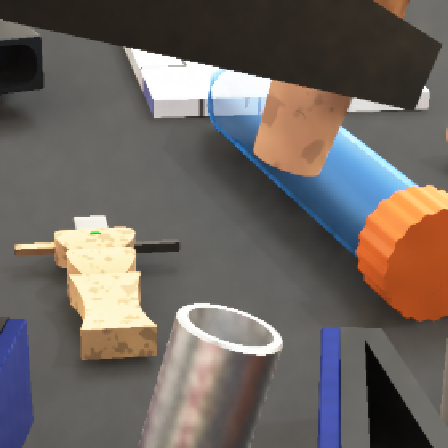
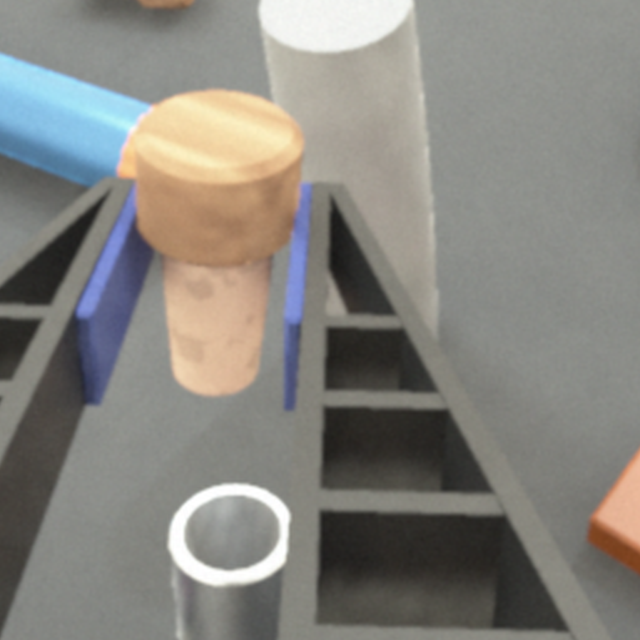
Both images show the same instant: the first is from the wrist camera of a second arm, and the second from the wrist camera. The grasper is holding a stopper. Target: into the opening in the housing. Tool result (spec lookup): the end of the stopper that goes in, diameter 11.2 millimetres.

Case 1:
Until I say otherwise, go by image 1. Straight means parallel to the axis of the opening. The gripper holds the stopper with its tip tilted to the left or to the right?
The tip is tilted to the left.
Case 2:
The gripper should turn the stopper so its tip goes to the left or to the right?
So the tip goes to the right.
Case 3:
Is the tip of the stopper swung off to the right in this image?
No.
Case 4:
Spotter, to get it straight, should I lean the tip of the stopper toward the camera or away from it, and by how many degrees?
Toward the camera, 2.8°
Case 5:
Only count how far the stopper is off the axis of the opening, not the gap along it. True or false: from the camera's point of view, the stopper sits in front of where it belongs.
False
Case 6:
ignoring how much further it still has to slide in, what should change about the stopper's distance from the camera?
make it closer
